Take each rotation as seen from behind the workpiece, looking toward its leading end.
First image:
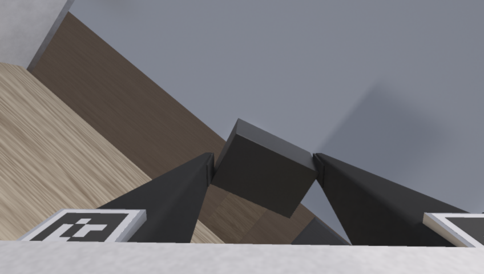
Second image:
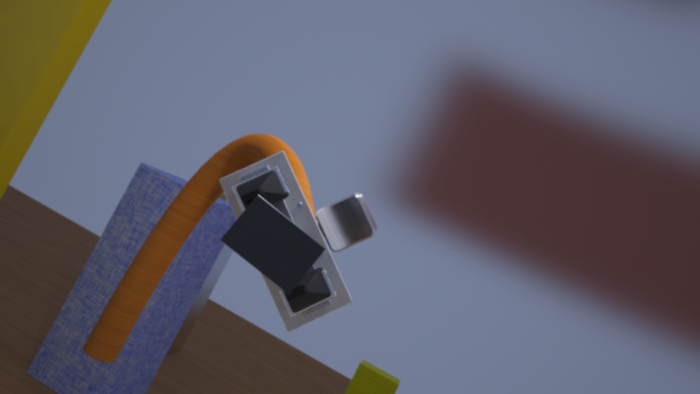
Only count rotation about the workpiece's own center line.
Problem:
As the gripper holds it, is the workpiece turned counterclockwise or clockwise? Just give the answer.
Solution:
clockwise

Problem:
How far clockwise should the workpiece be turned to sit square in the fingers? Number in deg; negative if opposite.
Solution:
-27
